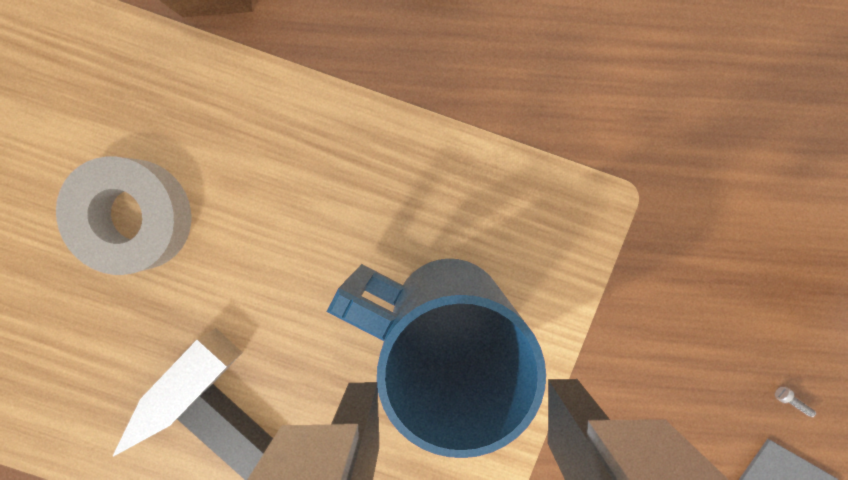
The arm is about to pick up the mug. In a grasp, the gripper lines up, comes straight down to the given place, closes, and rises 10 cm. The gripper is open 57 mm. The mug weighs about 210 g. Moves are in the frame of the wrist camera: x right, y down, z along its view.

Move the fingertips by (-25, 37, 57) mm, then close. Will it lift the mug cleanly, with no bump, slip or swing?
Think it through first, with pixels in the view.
Open fingertips: (338, 446) and (460, 444)
Their height above the table: 77 mm
Way in: a finger hits the mug at (487, 453).
Answer: No.
